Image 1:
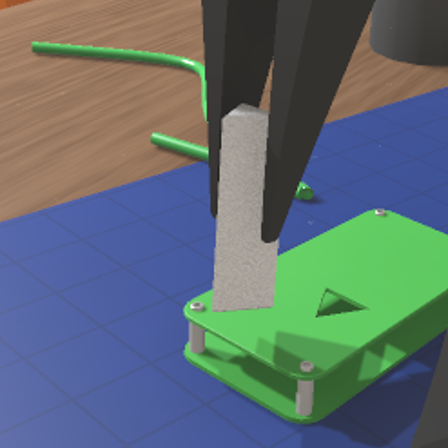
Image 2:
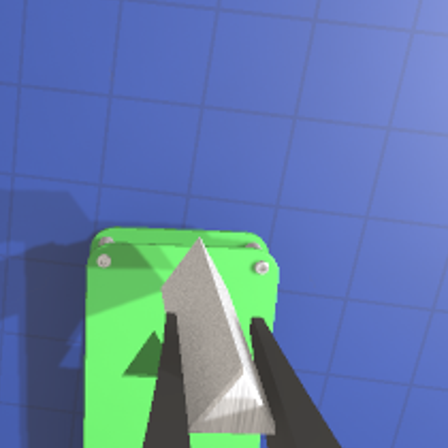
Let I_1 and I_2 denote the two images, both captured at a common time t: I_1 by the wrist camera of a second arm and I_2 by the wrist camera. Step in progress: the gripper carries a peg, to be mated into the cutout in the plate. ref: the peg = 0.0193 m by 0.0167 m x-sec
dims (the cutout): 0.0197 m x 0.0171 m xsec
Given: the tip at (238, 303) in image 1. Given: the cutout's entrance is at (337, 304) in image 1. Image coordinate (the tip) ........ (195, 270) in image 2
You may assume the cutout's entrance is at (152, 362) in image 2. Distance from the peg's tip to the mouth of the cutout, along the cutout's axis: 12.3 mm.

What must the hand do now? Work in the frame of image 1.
Tilt the peg's back end 7° closer to the camera, pivoting on its tip. Shift the peg 32.0 mm right and 21.0 mm farther from the camera. Then push it straight in.
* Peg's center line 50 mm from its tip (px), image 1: (248, 149)
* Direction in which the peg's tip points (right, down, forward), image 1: [-0.11, 0.95, 0.31]
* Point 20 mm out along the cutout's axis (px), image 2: (153, 395)
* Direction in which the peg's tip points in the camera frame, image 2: [0.01, -0.42, 0.91]
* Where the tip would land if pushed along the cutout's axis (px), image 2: (192, 256)
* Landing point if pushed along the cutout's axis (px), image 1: (237, 336)
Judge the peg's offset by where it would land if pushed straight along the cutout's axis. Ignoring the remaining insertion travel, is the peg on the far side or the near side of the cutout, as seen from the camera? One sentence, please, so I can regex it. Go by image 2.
It is on the near side.
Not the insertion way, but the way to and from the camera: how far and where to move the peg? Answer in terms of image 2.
34.7 mm farther from the camera
